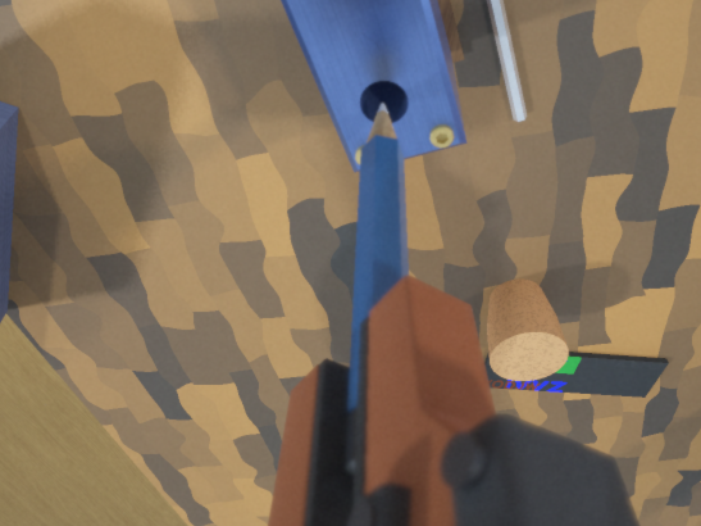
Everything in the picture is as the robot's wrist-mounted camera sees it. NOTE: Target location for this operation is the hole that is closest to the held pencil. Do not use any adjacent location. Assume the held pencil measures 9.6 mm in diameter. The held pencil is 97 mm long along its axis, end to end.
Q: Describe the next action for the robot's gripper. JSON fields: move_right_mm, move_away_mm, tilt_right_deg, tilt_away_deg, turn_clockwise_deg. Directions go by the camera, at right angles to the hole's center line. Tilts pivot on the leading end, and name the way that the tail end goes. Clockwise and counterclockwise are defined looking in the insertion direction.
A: {"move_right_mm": 0.4, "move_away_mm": -0.4, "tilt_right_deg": 0, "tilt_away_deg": 1, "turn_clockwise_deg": 0}
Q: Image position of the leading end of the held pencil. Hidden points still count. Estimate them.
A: [382, 104]
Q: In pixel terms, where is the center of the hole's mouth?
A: [384, 103]
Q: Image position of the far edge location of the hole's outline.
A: [384, 124]
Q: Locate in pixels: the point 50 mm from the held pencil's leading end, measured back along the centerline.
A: [382, 239]
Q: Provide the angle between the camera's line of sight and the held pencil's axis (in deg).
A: 28.6°
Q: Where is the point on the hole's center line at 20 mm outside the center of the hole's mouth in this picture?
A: [384, 148]
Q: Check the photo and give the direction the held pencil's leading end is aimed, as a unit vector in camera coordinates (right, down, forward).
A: [-0.03, -0.67, 0.74]
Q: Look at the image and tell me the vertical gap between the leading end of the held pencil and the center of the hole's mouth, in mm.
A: 0.2 mm
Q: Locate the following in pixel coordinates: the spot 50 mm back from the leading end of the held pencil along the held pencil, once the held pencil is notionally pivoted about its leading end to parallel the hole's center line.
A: [382, 242]
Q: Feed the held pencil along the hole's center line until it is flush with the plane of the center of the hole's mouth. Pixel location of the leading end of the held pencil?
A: [382, 104]
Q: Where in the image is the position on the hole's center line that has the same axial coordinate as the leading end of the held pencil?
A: [384, 103]
